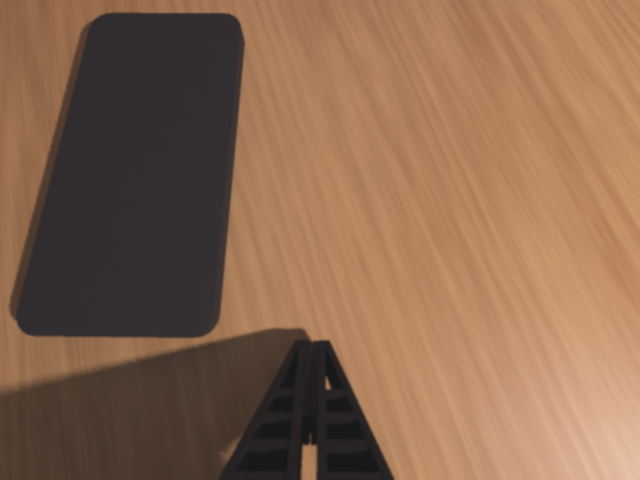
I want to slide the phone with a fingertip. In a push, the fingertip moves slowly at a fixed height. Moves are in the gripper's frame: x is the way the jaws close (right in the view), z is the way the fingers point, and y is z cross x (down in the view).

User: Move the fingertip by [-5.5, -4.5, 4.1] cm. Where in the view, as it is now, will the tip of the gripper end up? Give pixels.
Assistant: [175, 191]

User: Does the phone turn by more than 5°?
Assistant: Yes.
